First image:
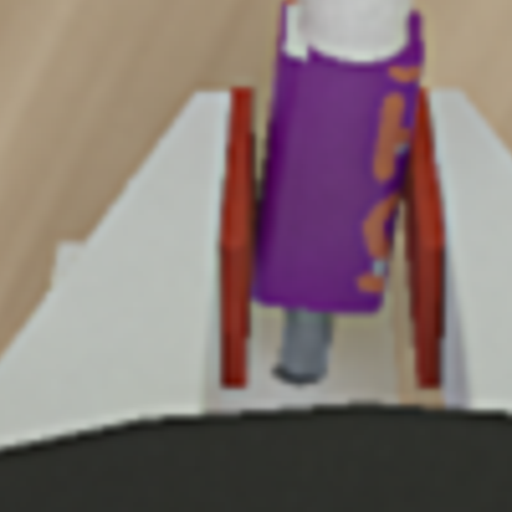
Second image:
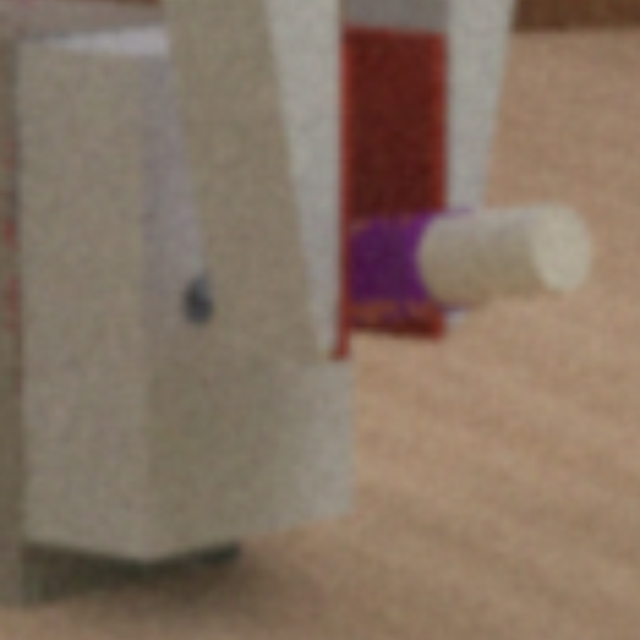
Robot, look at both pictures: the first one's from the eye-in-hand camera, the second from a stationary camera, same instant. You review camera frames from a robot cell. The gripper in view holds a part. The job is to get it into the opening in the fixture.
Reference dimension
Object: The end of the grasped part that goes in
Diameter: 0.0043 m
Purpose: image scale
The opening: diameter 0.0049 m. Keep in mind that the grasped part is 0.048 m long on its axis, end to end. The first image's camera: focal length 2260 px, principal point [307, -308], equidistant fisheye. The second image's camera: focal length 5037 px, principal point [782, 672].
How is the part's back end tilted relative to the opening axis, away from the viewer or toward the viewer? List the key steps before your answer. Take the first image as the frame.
If it were straight, the part would be seen about 61° from end-on
It's seen about 50° from end-on
Its back end leans 61 - 50 = 11° toward the viewer, so its leading end points away from the viewer
Answer: Toward
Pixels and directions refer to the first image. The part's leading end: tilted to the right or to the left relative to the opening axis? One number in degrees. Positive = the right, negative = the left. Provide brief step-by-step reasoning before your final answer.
Leading end at [303, 361]
30 mm back along its center line: [346, 73]
If it were straight, that would be at [303, 39]
The difference has a component of 42.2 px to the right
At about 12.52 px/mm, that's 42.2 / 12.52 = 3.4 mm
Its back end leans asin(3.4 / 30) = 7° that way, so its leading end points to the left
Answer: -7
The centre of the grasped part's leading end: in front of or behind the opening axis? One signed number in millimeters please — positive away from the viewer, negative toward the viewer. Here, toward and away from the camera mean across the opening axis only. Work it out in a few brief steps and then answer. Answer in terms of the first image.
The first image: leading end at [303, 361], opening at [300, 371]
The second image: leading end at [212, 289], opening at [200, 301]
Let g be the gap along the axis, d the offset away from the first image's camera, and s the offset to the right in the first image
s ≈ 0.3 mm
In the first image it looks 0.9 mm out along the axis: 0.87 g + 0.5 d = 0.9
In the second image it looks -1.3 mm across the axis (down is positive): 0.98 d + 0.21 s = -1.3
Solving: g = 1.8 mm, d = -1.4 mm
Answer: -1.4
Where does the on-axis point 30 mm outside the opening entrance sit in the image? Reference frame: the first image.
[300, 53]
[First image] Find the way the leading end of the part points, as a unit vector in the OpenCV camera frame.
[-0.11, 0.91, 0.40]
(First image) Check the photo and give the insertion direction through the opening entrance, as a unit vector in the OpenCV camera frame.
[0.00, 0.98, 0.22]
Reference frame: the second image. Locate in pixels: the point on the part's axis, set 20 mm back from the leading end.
[350, 273]
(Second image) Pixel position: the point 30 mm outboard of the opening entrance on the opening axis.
[438, 333]
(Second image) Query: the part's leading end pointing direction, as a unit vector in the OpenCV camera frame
[-0.74, 0.02, 0.68]
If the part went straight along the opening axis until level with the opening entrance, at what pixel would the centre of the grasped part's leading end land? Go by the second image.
[197, 287]
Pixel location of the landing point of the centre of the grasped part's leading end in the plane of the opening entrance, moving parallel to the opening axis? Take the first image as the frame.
[303, 379]
